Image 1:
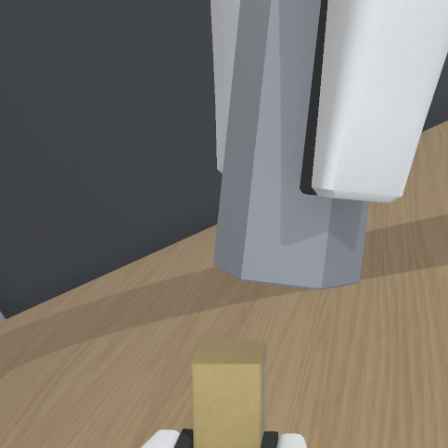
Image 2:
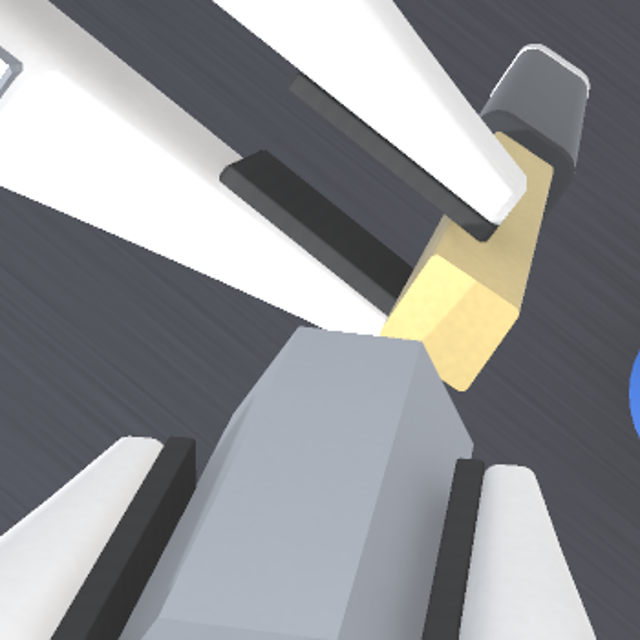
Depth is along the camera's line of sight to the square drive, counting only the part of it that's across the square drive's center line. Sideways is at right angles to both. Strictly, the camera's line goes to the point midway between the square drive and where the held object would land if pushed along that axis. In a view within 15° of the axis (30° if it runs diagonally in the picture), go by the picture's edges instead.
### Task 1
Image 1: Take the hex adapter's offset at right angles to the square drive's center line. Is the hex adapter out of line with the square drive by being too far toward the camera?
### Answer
Yes
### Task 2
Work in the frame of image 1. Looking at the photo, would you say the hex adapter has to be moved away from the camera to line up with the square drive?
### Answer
Yes
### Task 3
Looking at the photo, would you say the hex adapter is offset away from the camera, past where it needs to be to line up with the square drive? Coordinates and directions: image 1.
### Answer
No
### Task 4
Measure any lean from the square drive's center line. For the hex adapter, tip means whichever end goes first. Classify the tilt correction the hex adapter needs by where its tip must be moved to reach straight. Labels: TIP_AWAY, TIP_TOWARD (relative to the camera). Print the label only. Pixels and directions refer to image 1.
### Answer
TIP_AWAY
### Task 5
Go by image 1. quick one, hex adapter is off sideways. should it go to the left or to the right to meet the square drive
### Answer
to the left
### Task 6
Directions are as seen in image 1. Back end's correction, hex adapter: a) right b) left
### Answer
b
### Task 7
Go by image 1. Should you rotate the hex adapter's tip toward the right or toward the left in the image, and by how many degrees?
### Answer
Toward the right, 6°
